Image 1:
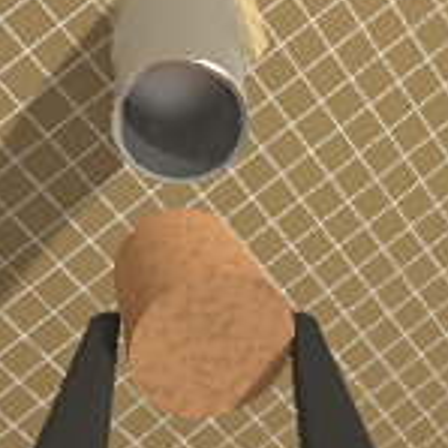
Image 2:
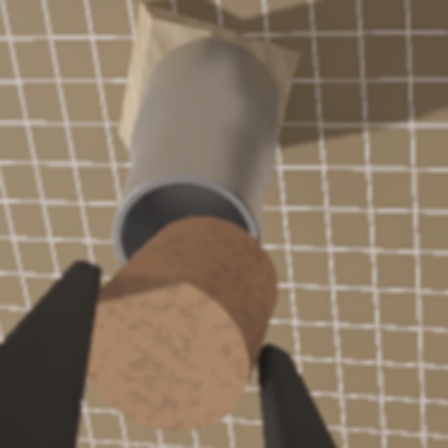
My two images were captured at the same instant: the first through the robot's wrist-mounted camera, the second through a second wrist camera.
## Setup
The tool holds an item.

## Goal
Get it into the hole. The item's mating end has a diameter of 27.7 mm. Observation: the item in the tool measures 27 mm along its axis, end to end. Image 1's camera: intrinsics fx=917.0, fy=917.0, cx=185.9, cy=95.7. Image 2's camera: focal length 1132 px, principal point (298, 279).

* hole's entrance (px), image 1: (180, 123)
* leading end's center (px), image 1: (176, 266)
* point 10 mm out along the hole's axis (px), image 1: (181, 143)
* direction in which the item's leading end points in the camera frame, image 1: [-0.24, -0.34, 0.91]
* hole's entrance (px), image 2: (186, 241)
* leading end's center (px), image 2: (210, 280)
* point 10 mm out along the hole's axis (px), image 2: (181, 265)
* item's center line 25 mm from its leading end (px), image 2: (165, 349)
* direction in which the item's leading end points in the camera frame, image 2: [0.23, -0.45, 0.86]
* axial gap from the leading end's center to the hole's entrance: 35.2 mm
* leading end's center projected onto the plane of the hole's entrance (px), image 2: (223, 191)
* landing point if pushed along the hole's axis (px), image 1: (175, 181)
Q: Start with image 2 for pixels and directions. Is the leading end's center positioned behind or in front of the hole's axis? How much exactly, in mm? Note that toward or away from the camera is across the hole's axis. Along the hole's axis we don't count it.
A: in front, 13.5 mm
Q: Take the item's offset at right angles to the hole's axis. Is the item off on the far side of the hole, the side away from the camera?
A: No
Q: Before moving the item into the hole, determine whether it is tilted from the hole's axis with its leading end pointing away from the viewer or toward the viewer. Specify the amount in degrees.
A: away, 1.9°
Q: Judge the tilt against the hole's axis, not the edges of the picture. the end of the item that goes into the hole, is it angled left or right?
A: right
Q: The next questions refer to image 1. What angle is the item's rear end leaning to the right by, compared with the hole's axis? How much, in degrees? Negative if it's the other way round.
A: 13.0
